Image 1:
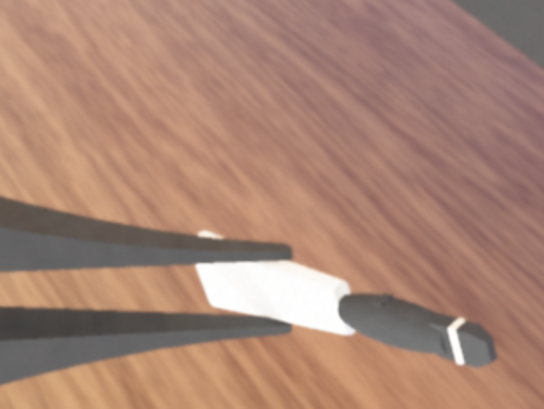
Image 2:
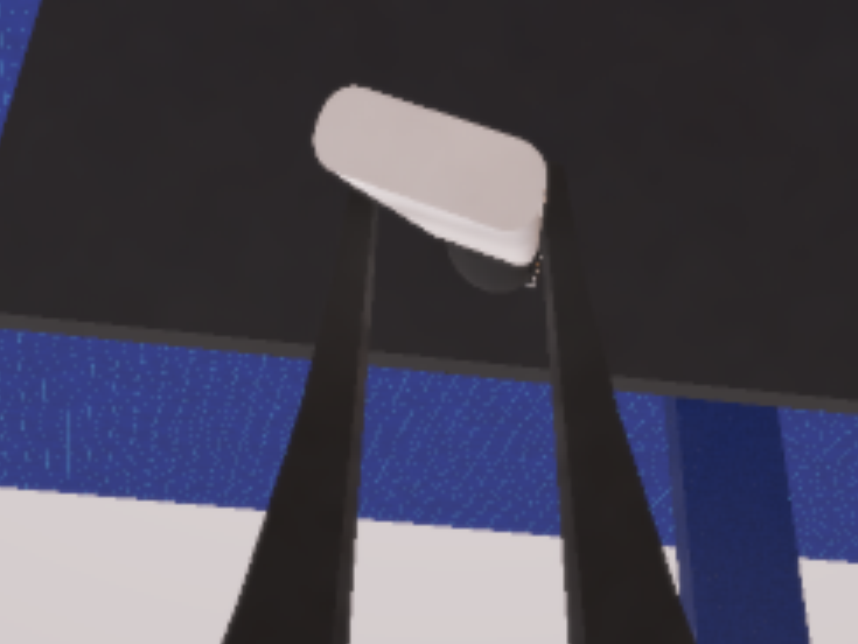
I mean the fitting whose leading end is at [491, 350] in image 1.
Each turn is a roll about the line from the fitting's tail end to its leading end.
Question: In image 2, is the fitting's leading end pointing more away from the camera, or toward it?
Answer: Away
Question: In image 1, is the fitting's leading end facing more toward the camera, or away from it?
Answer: Toward
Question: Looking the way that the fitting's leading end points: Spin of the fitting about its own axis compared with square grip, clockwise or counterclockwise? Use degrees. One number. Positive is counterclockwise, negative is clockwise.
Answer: -18
